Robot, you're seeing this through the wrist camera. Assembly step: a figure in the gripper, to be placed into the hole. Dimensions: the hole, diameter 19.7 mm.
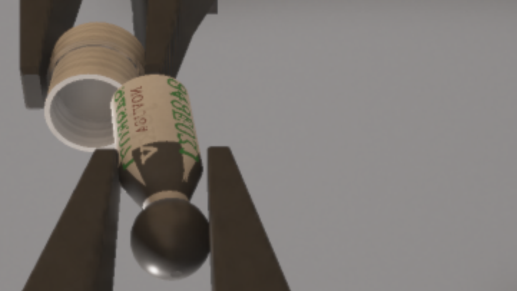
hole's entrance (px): [91, 114]
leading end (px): [150, 101]
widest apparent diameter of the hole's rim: 84 px
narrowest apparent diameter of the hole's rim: 68 px
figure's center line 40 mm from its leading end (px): [172, 251]
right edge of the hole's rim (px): [132, 119]
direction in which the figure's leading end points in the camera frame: [-0.15, -0.72, 0.68]
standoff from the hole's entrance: 4.8 mm
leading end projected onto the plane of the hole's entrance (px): [150, 89]
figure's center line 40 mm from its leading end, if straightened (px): [142, 220]

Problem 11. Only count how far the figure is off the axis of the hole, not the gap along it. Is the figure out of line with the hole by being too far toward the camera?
Yes

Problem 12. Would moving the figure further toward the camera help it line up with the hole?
No

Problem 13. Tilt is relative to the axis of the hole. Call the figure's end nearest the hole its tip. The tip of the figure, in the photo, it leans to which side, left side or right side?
left

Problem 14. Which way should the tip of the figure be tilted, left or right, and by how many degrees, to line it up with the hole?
Right, 10 degrees

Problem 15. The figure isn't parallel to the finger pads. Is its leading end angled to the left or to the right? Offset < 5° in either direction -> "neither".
left

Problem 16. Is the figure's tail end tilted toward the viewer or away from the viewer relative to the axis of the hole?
away

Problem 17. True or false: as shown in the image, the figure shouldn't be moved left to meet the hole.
False

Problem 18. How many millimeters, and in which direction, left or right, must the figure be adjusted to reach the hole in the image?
13.1 mm, left
